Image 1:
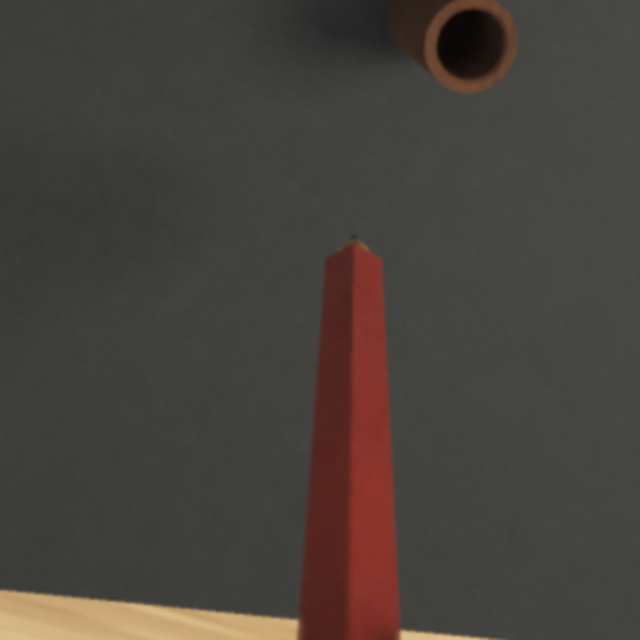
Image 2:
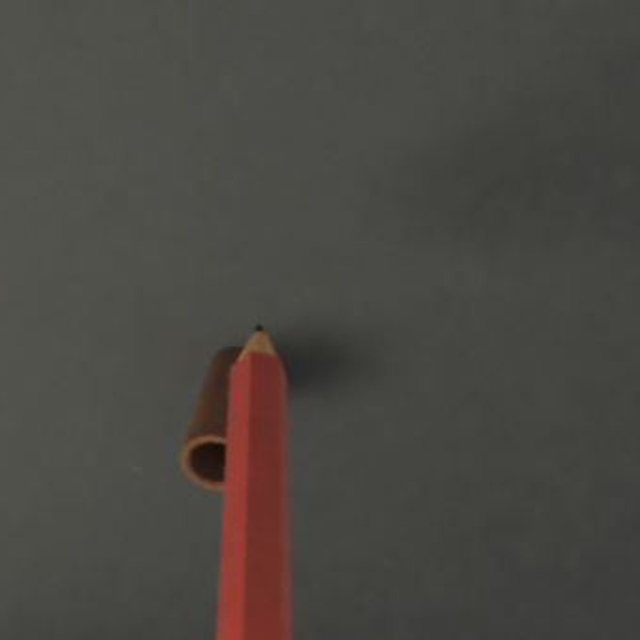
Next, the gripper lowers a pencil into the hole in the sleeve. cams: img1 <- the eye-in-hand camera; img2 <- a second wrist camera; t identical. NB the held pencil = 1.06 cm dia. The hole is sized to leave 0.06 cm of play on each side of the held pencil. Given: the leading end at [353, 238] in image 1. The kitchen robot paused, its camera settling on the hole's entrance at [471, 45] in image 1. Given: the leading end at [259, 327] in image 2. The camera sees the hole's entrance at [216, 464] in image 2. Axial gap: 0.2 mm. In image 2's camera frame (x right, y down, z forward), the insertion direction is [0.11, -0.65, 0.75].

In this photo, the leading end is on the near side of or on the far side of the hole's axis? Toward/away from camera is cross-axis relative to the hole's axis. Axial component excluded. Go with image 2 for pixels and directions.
near side
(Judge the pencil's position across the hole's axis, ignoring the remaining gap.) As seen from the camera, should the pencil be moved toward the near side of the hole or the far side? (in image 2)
far
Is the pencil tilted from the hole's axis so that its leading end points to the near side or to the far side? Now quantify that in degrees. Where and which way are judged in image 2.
far side, 6°
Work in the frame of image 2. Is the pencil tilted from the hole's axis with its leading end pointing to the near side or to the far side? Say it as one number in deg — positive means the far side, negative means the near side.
6
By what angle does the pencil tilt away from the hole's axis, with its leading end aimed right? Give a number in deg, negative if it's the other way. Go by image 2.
-8
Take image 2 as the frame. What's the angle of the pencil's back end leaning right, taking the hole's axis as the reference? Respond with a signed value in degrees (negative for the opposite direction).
8
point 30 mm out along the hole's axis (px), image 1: [524, 81]
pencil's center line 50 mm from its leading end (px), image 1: [352, 367]
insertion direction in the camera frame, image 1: [-0.14, -0.41, 0.90]
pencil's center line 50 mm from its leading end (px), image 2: [256, 492]
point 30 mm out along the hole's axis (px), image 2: [187, 565]
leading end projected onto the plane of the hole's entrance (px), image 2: [259, 326]
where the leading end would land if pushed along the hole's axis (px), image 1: [353, 238]
